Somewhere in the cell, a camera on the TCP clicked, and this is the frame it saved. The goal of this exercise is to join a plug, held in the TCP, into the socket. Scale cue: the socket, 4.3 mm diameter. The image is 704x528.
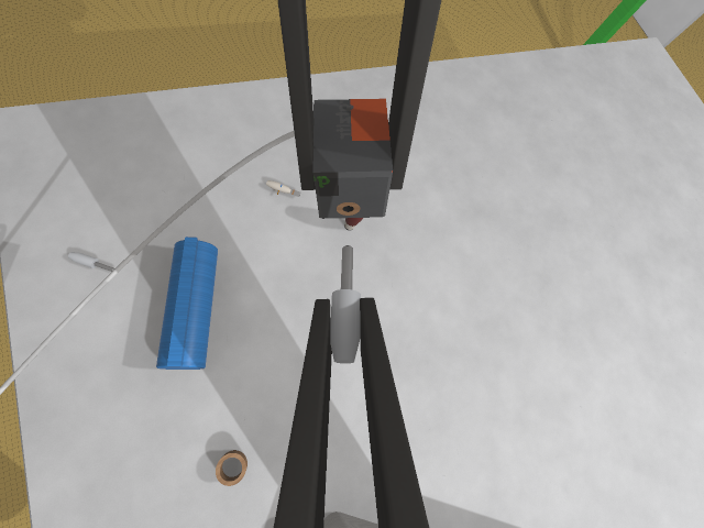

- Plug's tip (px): (347, 247)
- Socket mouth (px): (348, 208)
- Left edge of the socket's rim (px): (342, 209)
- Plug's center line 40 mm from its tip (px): (344, 359)
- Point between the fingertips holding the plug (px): (345, 325)
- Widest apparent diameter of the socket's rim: 11 px
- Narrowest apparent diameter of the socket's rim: 6 px
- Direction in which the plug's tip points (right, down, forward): [0.03, -0.92, 0.40]
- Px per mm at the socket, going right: 2.7
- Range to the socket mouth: 13.7 cm
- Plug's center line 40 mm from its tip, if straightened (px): (351, 359)
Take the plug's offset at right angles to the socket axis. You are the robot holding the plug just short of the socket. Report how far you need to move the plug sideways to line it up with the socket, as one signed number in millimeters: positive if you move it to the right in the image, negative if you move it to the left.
+1 mm
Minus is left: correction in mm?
1 mm
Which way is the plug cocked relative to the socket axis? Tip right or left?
Right
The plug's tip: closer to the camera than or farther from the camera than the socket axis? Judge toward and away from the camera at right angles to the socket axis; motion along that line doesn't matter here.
Farther
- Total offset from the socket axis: 2 mm
